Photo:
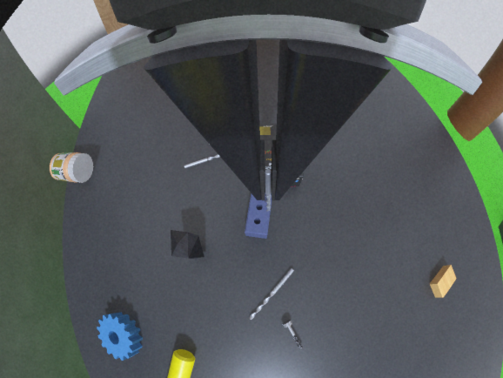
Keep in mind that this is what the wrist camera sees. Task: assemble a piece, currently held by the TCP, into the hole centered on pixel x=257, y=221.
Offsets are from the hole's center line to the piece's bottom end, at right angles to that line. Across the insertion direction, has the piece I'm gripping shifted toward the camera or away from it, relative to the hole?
It has shifted away from the camera.
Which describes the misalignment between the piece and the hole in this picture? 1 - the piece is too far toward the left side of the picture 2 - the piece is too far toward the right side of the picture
2
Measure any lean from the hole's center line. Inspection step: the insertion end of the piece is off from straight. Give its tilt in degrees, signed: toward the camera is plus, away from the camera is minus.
2°
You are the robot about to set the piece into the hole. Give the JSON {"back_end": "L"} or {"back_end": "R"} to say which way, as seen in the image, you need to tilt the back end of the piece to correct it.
{"back_end": "R"}
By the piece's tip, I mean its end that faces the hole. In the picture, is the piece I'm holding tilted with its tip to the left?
No
